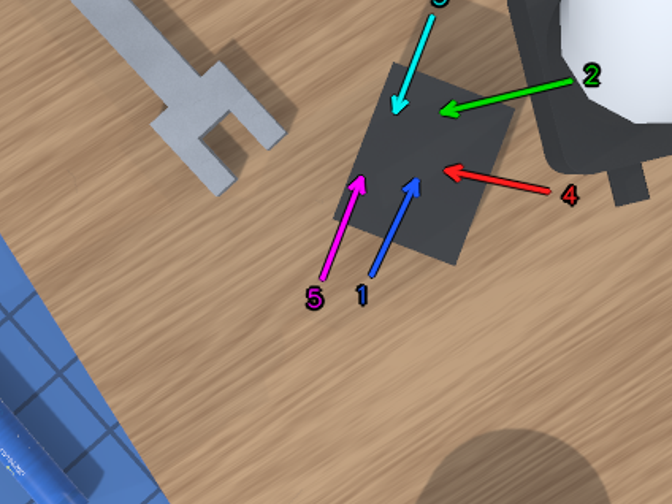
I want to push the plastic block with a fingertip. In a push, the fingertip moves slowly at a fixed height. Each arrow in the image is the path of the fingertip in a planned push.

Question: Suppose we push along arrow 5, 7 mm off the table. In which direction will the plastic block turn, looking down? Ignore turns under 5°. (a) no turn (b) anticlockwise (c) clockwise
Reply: c
